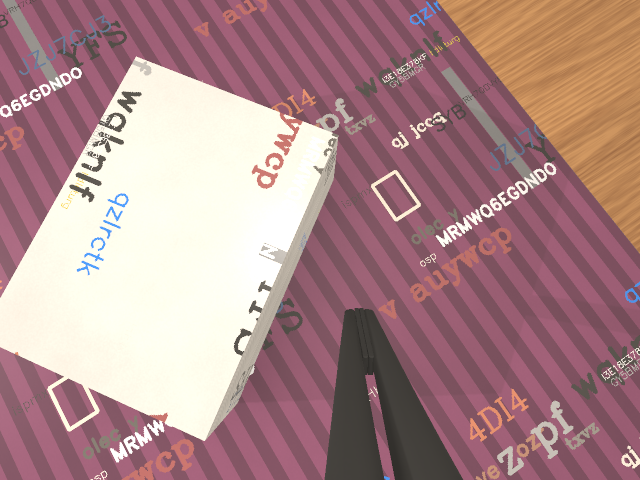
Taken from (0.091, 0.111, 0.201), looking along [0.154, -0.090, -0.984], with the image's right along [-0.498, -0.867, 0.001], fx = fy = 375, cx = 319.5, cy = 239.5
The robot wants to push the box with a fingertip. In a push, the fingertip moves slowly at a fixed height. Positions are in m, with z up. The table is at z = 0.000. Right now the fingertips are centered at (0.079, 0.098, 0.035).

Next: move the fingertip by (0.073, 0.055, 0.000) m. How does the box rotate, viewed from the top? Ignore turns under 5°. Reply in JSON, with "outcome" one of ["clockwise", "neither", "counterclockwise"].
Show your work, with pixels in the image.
The push goes from (358, 315) to (170, 234).
In the image, it goes mostly left.
The center of mass is at (190, 242). Projected to the push's height, it's at (184, 239).
The push's line passes through the center of mass.
Pushing left, through the center of mass, slides it with almost no turn.
Answer: {"outcome": "neither"}

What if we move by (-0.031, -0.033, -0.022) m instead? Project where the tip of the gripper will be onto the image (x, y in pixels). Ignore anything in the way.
(443, 336)

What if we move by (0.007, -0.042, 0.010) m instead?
(437, 250)

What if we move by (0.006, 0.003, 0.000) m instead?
(344, 306)

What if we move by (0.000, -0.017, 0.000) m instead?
(392, 295)

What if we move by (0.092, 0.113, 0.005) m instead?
(24, 260)

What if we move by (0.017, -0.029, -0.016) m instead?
(388, 254)
